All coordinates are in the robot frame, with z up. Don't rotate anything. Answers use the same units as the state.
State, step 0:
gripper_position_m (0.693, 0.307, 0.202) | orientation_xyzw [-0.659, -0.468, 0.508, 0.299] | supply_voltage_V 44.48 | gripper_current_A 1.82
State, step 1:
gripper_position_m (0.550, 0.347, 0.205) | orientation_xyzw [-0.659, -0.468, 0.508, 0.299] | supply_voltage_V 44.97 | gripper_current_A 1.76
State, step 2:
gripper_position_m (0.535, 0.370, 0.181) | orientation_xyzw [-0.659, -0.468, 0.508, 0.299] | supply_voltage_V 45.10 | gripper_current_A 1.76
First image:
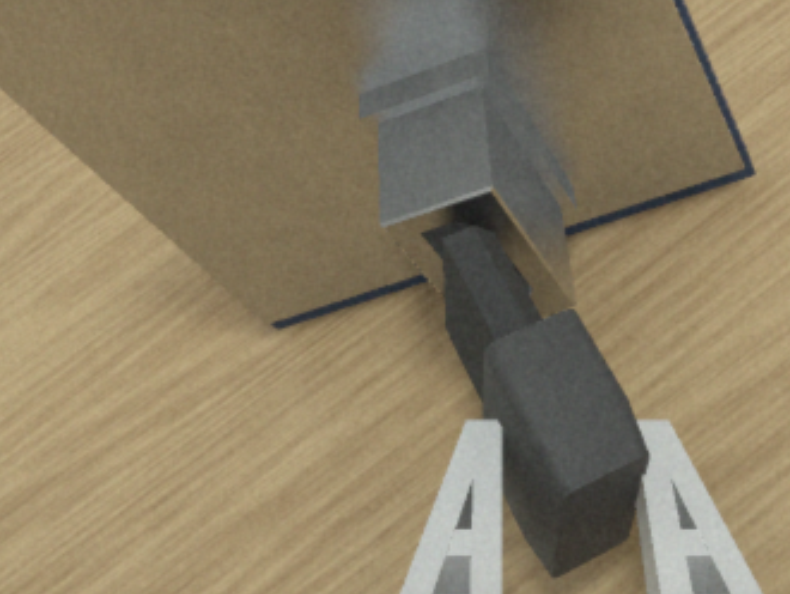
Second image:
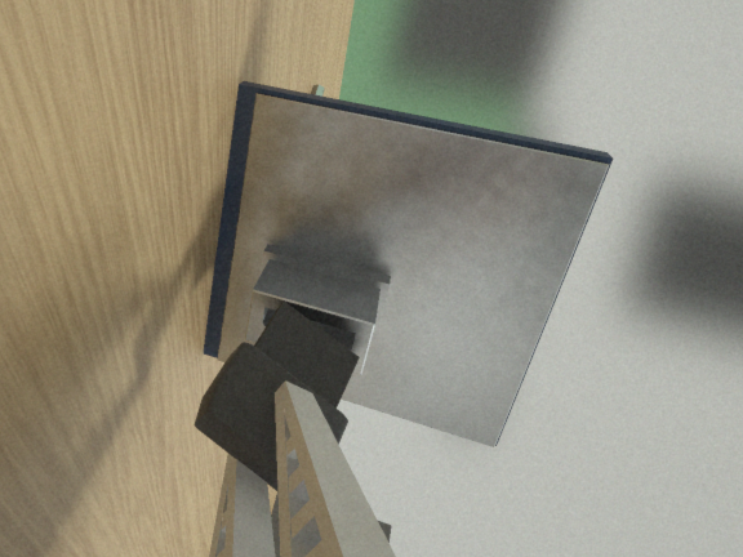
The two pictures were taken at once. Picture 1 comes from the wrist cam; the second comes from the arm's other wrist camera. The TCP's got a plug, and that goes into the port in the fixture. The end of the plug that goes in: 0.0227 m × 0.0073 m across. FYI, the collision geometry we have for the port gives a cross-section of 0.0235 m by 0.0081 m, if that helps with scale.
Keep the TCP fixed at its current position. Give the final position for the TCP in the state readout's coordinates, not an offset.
(0.535, 0.370, 0.181)
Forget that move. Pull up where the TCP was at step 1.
(0.550, 0.347, 0.205)
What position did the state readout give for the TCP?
(0.535, 0.370, 0.181)
